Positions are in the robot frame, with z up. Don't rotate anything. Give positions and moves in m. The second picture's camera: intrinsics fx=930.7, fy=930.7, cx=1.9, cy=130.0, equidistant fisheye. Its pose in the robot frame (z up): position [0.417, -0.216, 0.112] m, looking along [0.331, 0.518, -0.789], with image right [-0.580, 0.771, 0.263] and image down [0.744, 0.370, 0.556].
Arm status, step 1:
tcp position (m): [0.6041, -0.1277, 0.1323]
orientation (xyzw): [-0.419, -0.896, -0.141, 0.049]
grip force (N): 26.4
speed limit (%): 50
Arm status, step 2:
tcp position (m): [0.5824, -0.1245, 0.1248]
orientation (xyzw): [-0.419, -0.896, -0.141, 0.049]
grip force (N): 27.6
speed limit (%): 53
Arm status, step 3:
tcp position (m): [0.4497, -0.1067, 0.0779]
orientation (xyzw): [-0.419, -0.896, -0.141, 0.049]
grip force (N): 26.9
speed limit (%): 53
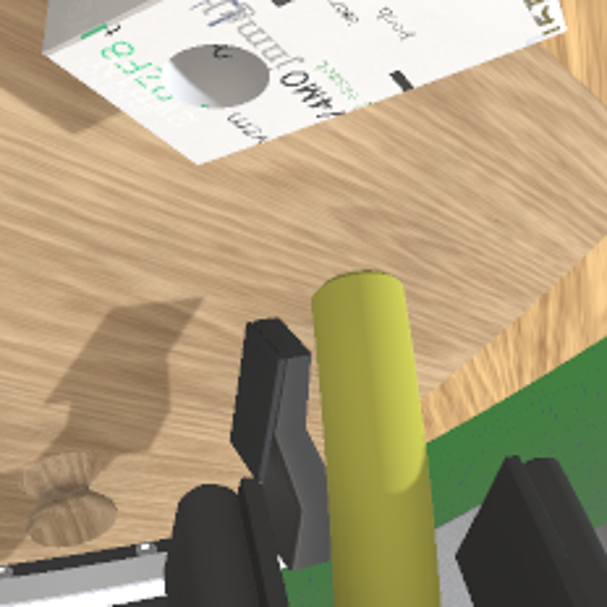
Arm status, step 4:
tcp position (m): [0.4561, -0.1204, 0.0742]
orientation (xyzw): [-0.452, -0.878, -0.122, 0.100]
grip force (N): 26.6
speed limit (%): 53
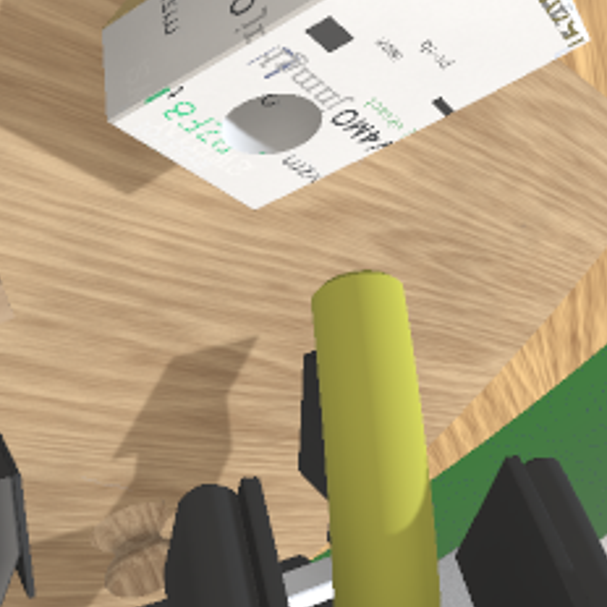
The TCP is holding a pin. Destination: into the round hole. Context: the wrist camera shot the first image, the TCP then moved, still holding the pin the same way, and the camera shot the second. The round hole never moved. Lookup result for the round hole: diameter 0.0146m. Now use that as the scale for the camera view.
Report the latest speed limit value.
53%
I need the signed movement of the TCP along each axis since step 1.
[-0.1480, 0.0073, -0.0581]
